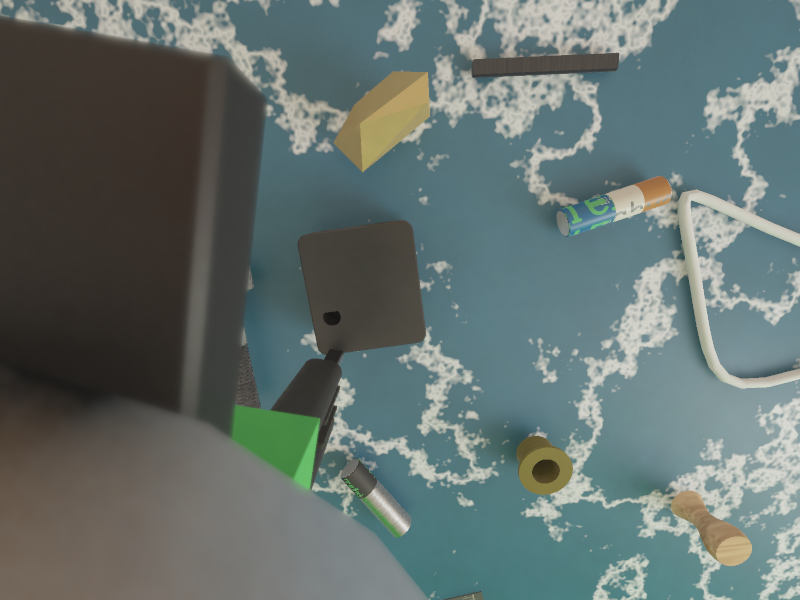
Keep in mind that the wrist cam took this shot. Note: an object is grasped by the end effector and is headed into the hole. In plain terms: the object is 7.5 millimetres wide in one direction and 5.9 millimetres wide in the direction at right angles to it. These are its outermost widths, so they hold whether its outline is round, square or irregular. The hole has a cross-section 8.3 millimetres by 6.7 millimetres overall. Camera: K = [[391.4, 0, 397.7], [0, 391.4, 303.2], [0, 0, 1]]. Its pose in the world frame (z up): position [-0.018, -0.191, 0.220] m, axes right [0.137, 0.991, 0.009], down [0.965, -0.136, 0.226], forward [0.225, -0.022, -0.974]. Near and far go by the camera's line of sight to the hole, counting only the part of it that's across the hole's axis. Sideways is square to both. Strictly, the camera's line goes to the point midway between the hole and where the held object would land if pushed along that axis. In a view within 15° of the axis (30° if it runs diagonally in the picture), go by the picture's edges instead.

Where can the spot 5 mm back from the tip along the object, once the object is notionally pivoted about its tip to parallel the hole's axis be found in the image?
[334, 357]

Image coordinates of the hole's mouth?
[331, 317]

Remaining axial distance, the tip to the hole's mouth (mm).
0.3 mm

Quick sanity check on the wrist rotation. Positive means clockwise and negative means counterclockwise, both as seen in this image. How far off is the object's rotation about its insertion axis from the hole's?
17°

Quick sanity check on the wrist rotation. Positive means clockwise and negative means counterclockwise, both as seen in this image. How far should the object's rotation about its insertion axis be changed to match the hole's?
-17°

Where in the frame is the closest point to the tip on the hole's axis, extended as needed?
[331, 317]

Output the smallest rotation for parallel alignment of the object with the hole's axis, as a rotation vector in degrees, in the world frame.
[0, 4, 0]

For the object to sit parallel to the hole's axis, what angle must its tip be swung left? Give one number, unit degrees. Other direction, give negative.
+2

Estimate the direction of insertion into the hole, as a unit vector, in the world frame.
[0.00, 0.00, -1.00]

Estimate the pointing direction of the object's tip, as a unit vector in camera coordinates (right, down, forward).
[0.00, -0.16, 0.99]

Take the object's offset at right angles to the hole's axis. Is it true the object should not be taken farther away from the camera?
Yes

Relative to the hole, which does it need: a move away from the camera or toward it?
toward

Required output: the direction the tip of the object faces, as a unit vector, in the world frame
[0.06, 0.00, -1.00]

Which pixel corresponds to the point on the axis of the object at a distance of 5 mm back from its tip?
[334, 357]

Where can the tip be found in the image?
[336, 354]

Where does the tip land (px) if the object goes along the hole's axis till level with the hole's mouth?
[336, 353]

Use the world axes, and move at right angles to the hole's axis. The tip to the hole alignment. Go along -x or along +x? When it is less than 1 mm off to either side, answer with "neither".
-x
